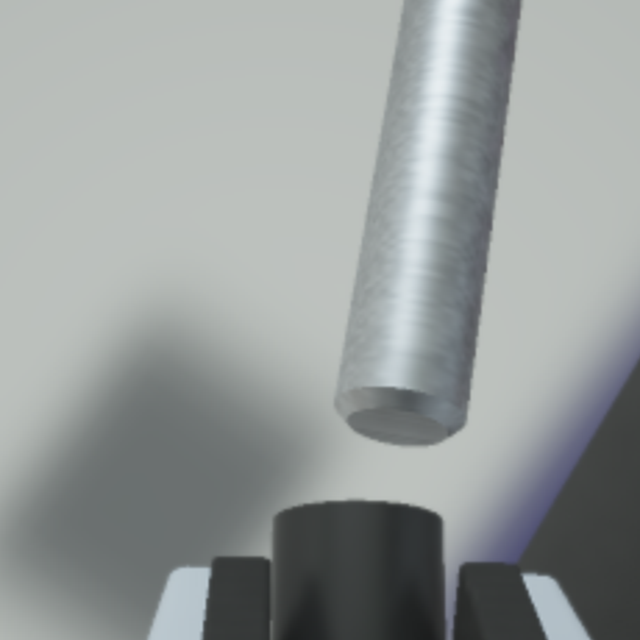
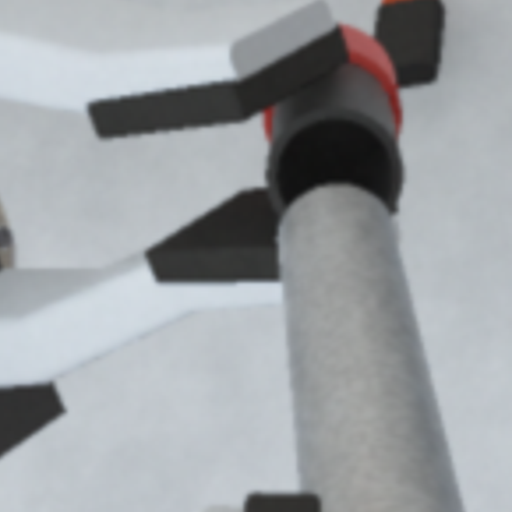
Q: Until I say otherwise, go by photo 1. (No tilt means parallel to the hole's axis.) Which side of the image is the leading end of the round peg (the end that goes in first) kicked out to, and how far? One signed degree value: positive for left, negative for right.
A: 8.8°
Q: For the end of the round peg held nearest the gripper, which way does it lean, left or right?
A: right
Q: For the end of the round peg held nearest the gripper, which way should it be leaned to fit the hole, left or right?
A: left
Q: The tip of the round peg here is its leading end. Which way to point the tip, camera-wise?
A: Away from the camera.
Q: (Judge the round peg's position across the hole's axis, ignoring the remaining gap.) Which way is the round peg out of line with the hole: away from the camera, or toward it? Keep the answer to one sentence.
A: It is out of line toward the camera.
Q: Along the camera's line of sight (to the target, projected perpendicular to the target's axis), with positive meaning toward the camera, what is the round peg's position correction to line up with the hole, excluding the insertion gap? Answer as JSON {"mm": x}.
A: {"mm": -0.9}
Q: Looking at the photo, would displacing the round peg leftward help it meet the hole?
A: Yes
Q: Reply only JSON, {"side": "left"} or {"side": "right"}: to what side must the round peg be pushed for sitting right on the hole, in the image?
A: {"side": "left"}
